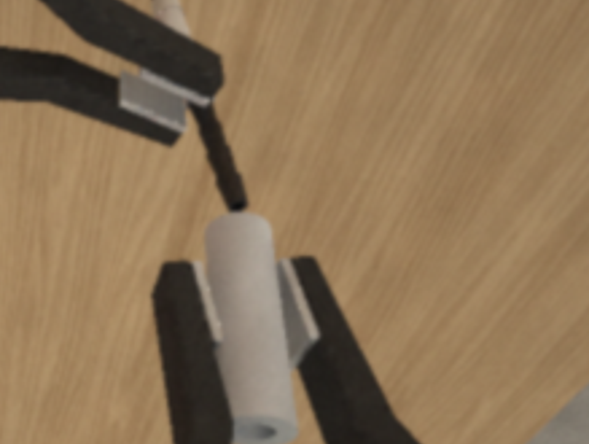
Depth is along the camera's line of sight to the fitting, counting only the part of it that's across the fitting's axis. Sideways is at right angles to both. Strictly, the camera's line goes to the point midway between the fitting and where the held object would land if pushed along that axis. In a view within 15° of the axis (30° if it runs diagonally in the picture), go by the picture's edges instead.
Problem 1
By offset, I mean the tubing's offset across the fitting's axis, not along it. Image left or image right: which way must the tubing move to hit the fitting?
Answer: Image right
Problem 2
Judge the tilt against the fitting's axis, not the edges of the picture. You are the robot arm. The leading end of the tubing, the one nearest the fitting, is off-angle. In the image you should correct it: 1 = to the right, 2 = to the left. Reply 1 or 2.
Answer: 2
